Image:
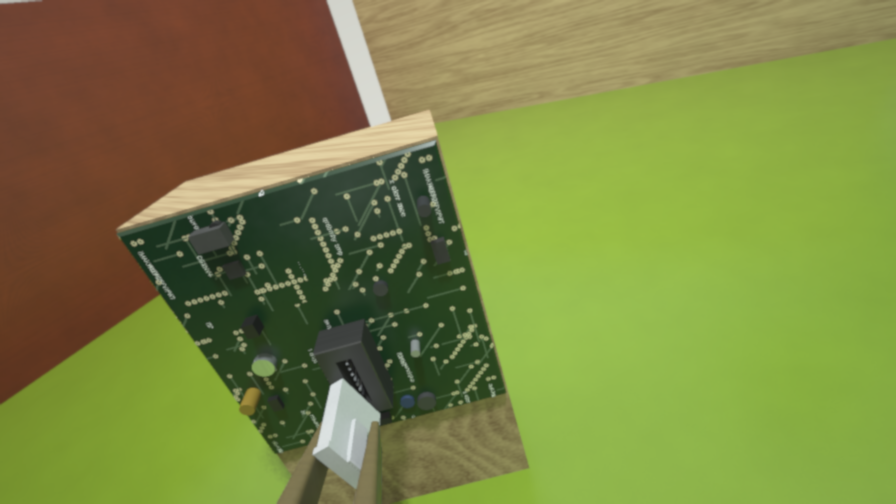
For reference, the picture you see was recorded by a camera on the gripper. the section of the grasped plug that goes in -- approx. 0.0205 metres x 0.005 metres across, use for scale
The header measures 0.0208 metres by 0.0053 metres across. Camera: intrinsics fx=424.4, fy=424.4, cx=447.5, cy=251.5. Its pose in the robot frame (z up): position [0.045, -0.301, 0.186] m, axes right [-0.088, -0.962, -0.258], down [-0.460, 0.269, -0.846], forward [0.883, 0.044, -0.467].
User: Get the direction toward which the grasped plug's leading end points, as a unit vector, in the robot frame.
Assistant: [1.00, 0.00, -0.03]

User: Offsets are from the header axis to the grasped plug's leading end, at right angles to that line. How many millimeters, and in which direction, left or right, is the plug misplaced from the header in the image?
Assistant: 1.3 mm, right

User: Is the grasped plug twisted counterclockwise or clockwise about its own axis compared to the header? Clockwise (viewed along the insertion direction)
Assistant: counterclockwise

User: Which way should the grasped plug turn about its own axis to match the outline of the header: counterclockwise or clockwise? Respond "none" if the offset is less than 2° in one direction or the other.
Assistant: clockwise

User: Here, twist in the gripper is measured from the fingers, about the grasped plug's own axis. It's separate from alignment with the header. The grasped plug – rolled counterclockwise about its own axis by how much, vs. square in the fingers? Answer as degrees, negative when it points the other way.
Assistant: +32

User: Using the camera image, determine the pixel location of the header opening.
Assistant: (354, 383)

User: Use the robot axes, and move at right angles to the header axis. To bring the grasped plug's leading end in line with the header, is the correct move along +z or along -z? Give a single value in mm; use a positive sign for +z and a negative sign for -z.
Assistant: +7.0

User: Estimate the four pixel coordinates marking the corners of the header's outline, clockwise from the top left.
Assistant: (335, 362), (350, 358), (372, 402), (358, 405)

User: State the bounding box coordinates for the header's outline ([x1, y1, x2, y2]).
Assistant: [335, 358, 372, 405]

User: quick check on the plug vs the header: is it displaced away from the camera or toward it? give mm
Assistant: away from the camera, 7.1 mm

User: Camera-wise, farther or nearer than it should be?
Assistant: Farther

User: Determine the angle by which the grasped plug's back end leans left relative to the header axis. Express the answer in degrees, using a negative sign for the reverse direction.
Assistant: 0

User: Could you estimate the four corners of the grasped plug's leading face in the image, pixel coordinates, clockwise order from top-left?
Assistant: (330, 384), (342, 377), (380, 413), (368, 419)

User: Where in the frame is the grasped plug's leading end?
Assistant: (356, 399)

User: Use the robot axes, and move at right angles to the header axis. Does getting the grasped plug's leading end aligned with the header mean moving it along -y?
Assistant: yes

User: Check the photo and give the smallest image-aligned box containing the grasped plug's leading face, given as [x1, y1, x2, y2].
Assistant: [330, 377, 380, 419]

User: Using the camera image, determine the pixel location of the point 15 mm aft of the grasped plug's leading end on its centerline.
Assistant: (351, 435)

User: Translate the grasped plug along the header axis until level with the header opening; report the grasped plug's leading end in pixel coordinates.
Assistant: (356, 398)

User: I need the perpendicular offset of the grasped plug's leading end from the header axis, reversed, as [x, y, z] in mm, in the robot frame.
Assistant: [0.0, -2.1, 7.0]

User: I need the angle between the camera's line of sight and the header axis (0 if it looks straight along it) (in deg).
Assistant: 45

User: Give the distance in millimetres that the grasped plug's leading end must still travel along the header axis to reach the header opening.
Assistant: 0.4 mm

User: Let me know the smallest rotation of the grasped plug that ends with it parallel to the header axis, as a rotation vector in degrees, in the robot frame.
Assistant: [0, -1, 0]

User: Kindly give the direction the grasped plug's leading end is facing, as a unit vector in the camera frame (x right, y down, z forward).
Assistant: [-0.09, -0.44, 0.90]
